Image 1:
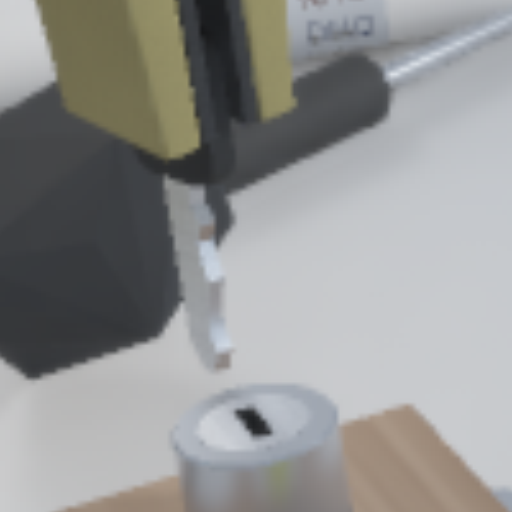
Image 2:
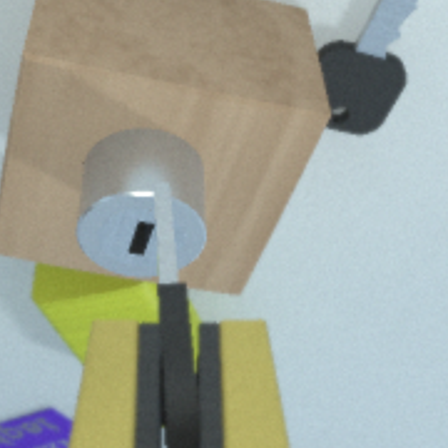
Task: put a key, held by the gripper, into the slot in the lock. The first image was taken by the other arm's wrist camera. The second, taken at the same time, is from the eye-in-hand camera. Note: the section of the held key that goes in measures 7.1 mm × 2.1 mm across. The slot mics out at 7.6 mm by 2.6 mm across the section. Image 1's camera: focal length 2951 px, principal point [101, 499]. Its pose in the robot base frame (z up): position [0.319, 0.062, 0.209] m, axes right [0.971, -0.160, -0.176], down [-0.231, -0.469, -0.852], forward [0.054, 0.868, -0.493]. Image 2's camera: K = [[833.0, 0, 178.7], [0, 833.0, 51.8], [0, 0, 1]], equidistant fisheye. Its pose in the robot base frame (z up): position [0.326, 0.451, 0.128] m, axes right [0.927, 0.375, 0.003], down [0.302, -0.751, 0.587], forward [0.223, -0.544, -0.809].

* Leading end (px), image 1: [217, 368]
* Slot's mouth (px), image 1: [253, 422]
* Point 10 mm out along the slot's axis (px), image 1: [240, 347]
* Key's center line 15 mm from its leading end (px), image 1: [197, 250]
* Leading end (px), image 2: [160, 189]
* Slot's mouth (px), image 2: [141, 238]
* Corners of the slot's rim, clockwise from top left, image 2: [138, 220], [155, 223], [143, 255], [127, 252]
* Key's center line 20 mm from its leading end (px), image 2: [169, 295]
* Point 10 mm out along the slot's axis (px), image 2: [139, 290]
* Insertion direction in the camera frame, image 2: [0.00, -0.59, 0.81]
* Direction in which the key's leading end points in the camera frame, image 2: [-0.07, -0.51, 0.86]
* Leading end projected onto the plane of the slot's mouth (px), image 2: [160, 181]
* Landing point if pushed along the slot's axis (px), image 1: [219, 379]
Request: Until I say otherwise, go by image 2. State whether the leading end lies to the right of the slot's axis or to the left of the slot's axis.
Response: Right
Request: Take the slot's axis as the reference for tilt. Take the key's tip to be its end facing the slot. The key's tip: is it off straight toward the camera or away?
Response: Away, by 5°.
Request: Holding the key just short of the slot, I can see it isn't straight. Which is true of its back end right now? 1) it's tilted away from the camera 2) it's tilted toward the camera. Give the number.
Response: 2
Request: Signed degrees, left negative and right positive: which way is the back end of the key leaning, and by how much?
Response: +3°
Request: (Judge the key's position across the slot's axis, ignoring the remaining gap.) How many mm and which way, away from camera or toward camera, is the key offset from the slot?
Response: 12.3 mm toward the camera.
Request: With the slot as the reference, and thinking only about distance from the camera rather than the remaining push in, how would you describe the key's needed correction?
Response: Further from the camera
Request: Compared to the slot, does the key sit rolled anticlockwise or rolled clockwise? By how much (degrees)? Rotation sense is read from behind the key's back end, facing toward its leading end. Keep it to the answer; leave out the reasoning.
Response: Anticlockwise, 15°
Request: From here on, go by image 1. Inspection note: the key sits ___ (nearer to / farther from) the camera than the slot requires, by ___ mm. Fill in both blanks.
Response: Farther from, 12.2 mm
